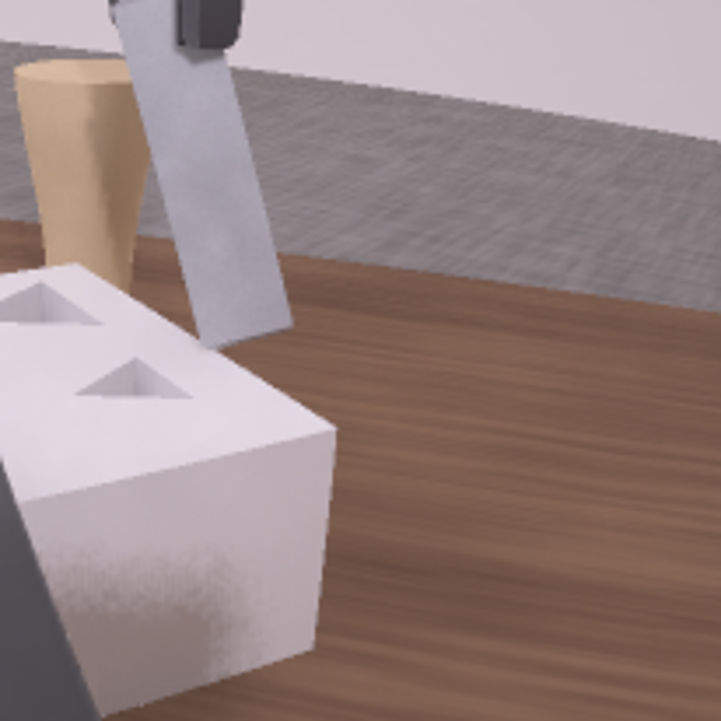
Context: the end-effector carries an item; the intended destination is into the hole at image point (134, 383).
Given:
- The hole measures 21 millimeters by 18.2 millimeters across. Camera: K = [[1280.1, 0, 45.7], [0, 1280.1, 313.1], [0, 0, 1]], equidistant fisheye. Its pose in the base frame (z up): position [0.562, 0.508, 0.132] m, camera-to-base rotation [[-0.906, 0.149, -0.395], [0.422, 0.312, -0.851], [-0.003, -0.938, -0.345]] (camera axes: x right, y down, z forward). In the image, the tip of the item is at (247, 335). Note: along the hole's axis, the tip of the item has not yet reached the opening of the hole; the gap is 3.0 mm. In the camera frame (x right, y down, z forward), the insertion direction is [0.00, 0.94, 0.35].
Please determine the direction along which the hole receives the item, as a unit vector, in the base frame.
[0.00, 0.00, -1.00]

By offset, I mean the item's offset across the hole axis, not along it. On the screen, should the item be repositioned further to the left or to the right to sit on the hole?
It should be repositioned further to the left.

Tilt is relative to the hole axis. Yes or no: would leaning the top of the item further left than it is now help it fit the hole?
no

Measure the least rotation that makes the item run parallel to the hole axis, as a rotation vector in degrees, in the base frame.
[-13, -11, 0]

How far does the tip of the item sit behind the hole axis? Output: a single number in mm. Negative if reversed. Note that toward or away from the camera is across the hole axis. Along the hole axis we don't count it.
+17

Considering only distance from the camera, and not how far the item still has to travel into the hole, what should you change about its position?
Move it closer to the camera

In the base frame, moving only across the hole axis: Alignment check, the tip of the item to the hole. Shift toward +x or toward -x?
+x

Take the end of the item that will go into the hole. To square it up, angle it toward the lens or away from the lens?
Away from the lens

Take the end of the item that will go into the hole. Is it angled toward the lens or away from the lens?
Toward the lens

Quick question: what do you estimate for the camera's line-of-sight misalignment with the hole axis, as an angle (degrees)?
67

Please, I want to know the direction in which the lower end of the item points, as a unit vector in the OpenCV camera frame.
[0.27, 0.94, 0.21]

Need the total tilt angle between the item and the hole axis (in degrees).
17
